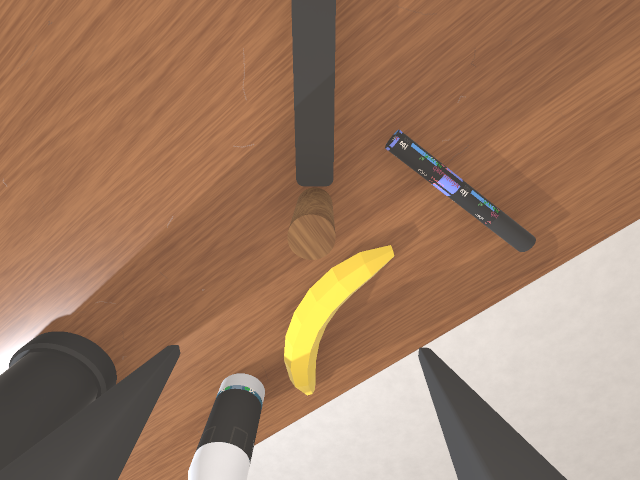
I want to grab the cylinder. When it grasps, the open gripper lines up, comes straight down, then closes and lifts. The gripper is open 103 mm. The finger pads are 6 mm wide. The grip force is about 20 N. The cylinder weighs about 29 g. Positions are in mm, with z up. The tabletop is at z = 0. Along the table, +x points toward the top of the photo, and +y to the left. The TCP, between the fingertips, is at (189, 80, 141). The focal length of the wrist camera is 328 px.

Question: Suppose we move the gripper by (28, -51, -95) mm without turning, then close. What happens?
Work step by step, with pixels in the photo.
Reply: Open fingertips: (307, 221) and (461, 222)
Their height above the table: 46 mm
Way in: a finger hits the cylinder at (299, 239).
Answer: A finger hits the cylinder on the way in.
